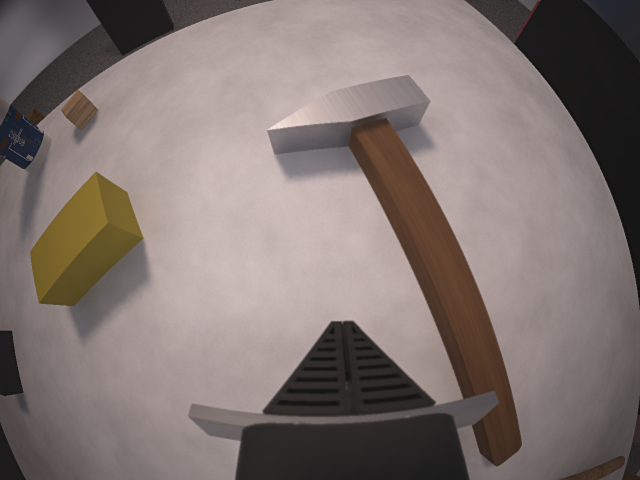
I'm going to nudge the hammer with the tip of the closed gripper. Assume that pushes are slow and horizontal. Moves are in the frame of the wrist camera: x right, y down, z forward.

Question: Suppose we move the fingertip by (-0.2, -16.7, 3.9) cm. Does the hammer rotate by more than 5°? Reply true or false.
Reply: true

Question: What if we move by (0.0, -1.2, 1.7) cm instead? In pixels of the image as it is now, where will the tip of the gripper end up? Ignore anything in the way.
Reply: (339, 294)

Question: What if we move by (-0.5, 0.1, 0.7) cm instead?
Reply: (330, 324)
